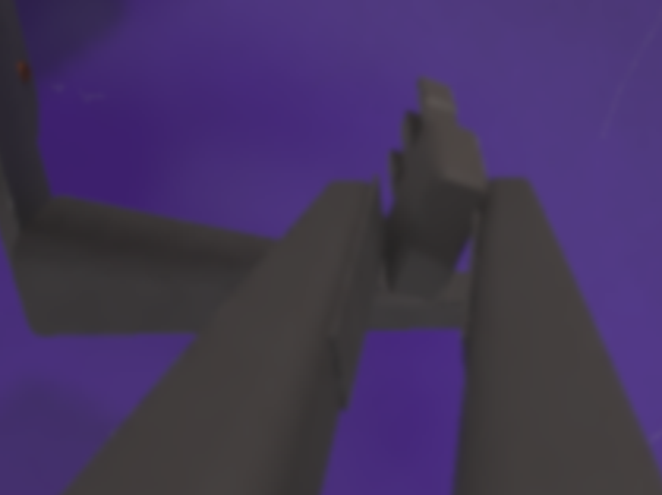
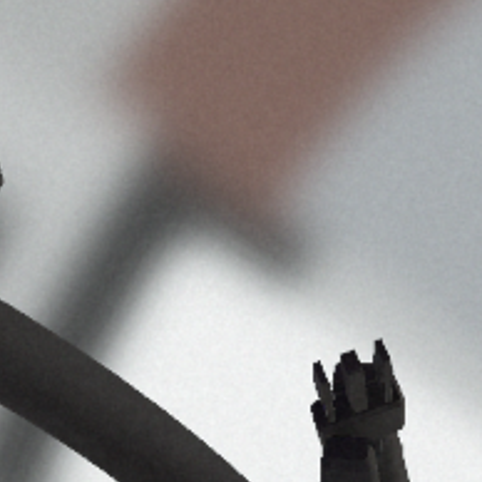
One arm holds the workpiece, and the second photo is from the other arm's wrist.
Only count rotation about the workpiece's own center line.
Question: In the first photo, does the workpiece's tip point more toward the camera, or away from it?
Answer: away
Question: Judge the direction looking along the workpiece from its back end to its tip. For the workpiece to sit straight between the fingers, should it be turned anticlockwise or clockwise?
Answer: anticlockwise
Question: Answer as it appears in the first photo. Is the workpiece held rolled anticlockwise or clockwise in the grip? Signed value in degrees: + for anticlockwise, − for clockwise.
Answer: -26
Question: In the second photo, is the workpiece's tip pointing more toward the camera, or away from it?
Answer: toward
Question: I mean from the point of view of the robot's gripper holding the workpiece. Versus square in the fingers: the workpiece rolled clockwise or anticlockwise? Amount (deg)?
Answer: 26 degrees clockwise
